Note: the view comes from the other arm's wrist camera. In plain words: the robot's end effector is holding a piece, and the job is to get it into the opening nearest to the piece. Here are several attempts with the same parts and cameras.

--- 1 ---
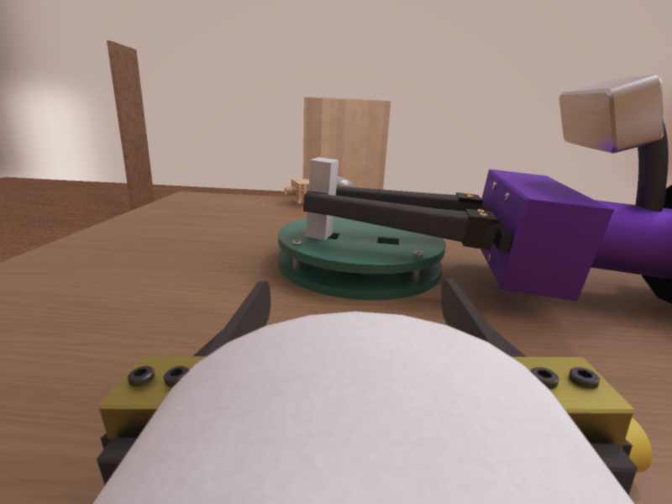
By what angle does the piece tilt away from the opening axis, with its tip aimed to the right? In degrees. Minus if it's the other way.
-2

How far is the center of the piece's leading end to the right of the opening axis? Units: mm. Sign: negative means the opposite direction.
-6.5

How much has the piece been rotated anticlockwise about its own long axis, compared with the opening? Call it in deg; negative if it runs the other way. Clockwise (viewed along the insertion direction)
-11
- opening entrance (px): (327, 235)
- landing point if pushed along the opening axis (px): (319, 236)
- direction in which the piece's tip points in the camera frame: [-0.09, 0.92, 0.39]

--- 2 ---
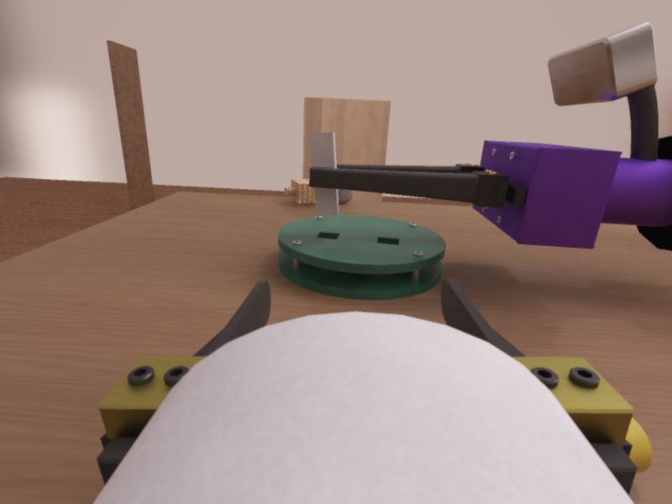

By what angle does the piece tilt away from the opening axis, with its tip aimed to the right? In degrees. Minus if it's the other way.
+6

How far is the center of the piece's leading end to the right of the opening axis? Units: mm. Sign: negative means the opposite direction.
-0.4

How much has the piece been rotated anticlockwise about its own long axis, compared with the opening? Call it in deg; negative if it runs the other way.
+5
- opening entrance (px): (327, 235)
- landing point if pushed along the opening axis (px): (327, 238)
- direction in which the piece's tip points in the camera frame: [0.06, 0.96, 0.26]

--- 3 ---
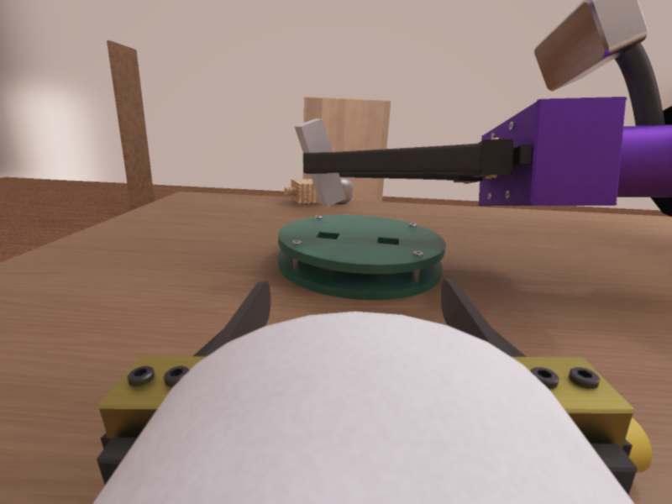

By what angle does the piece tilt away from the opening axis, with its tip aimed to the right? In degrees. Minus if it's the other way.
+19

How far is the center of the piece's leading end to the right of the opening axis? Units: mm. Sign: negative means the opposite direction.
+2.7

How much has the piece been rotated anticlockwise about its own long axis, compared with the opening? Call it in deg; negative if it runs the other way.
+32
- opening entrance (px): (327, 235)
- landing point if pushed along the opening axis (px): (331, 238)
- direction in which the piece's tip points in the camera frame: [0.29, 0.86, 0.42]
